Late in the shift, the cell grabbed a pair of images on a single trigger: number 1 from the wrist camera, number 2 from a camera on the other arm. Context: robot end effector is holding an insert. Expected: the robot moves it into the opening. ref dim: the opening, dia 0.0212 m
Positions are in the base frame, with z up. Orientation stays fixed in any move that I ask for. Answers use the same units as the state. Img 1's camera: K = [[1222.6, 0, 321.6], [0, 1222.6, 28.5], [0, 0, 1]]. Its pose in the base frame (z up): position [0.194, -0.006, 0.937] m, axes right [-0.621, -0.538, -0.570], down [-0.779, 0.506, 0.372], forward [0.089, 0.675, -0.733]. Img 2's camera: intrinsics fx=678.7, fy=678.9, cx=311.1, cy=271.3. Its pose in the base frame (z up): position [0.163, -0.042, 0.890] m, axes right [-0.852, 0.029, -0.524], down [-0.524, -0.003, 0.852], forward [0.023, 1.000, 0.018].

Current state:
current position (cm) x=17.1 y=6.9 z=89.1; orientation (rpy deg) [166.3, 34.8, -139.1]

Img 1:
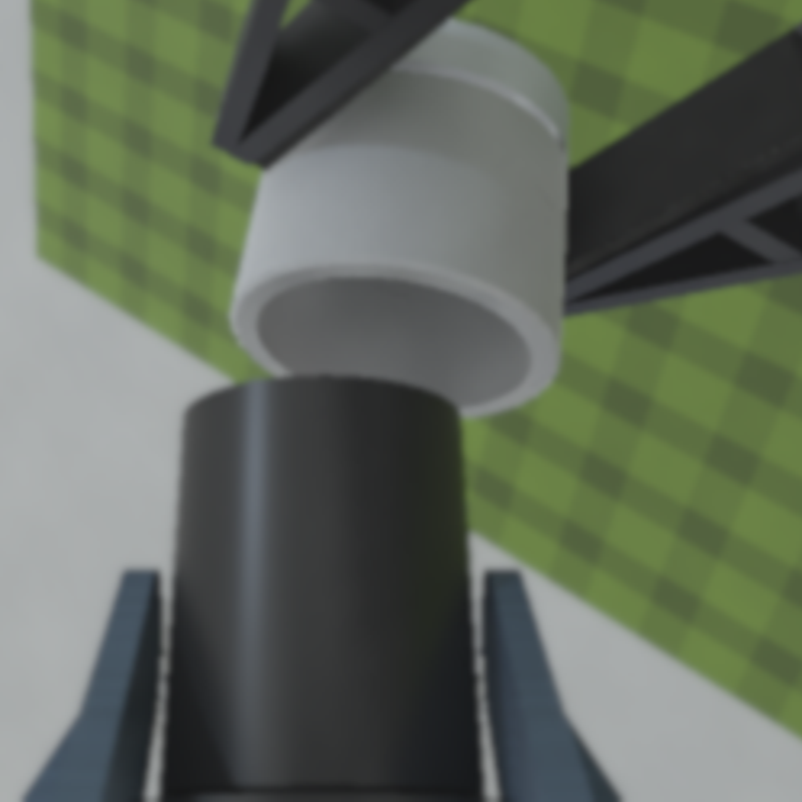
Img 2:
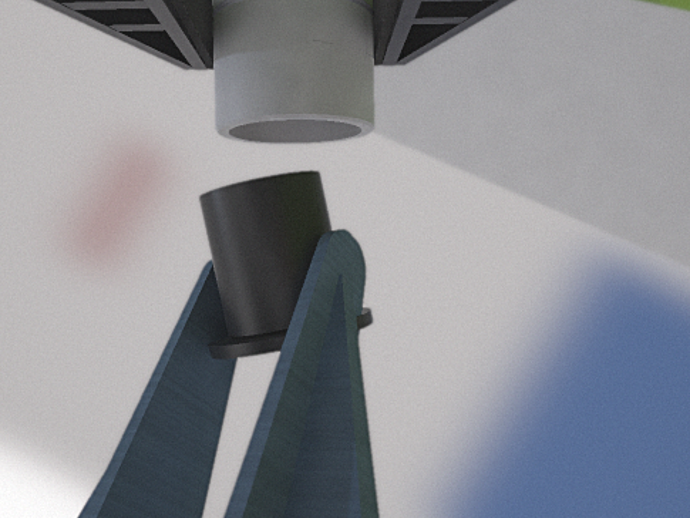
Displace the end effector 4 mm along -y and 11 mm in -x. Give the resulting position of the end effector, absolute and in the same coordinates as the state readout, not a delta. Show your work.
Now at x=17.1 y=6.9 z=89.1
Move by x=-1.1 y=-0.4 z=0.0
x: 17.1 - 1.1 = 16.0
y: 6.9 - 0.4 = 6.5
z: 89.1 + 0.0 = 89.1
=> x=16.0 y=6.5 z=89.1
